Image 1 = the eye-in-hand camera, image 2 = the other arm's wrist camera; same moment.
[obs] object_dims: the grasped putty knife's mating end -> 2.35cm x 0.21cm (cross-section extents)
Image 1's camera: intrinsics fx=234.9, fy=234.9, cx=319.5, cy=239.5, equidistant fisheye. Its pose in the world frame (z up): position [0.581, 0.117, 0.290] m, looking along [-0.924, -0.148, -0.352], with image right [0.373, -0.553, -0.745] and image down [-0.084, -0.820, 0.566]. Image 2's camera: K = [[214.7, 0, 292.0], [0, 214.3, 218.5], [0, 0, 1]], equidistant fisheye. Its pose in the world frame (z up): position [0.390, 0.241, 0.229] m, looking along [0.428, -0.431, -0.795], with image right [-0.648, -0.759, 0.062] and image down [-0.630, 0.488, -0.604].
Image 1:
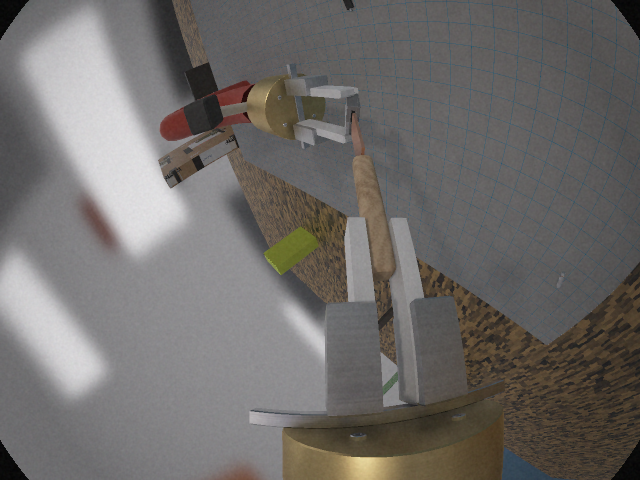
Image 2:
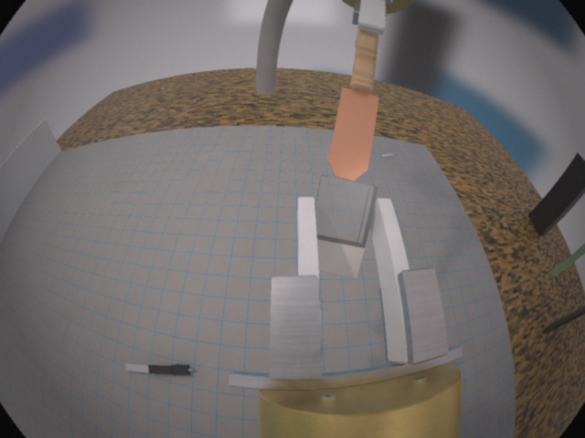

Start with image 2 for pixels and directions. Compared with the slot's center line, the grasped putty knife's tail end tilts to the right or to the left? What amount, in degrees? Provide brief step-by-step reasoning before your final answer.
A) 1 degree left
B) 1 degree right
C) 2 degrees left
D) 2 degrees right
Tip at x=344, y=178
50 mm back along its center line: x=359, y=102
If it were straight, that would be at x=357, y=98
The difference has a component of 2.4 px to the right
At about 1.65 px/mm, that's 2.4 / 1.65 = 1.5 mm
Its tail end leans asin(1.5 / 50) = 2° that way, so its tip points to the left
So: D
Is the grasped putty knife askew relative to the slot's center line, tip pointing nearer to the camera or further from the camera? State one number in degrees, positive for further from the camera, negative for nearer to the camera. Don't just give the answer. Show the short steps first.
Tip at x=344, y=178
50 mm back along its center line: x=359, y=102
If it were straight, that would be at x=357, y=98
The difference has a component of 3.3 px further from the camera
At about 0.65 px/mm, that's 3.3 / 0.65 = 5.1 mm
Its tail end leans asin(5.1 / 50) = 6° that way, so its tip points nearer to the camera
So: -6
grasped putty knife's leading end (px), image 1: x=352, y=121
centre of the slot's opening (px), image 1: x=352, y=123
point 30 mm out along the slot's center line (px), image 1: x=352, y=140
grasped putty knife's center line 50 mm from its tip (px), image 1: x=360, y=155
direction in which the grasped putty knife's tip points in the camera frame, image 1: [-0.01, -0.84, 0.54]
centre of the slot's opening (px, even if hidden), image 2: x=349, y=180
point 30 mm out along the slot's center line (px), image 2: x=357, y=130
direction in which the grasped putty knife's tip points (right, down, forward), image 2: [-0.22, 0.97, 0.08]
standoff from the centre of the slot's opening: 0.4 mm
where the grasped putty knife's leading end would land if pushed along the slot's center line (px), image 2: x=344, y=179
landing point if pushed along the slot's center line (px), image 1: x=352, y=120
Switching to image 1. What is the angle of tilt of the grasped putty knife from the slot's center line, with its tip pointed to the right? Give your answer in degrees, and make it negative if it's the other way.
-5
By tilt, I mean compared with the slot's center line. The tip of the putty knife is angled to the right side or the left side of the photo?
It is angled to the left side.
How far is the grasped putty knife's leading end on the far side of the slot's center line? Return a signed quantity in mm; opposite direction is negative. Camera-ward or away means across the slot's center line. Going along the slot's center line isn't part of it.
-2.6
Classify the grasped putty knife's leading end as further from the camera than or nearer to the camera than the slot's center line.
nearer
